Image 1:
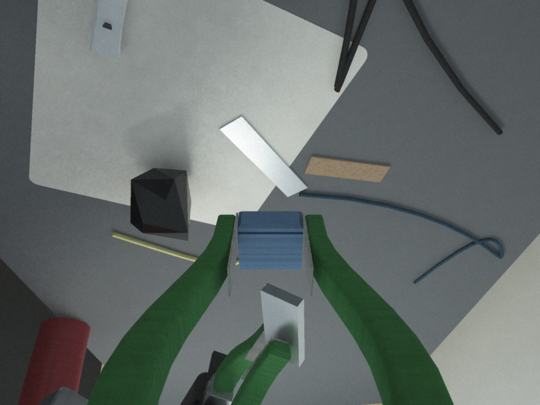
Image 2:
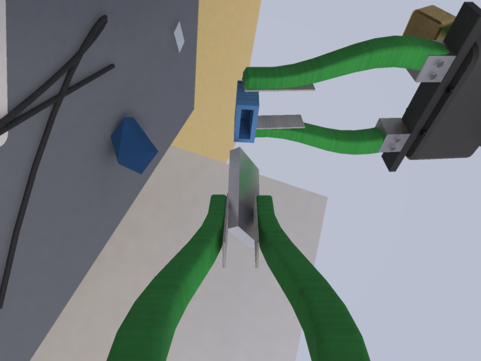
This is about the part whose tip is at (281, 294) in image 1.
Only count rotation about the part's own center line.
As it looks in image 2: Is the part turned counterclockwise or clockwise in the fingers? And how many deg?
30.1° counterclockwise
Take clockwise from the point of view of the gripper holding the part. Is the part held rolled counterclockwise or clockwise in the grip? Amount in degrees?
30.1° counterclockwise
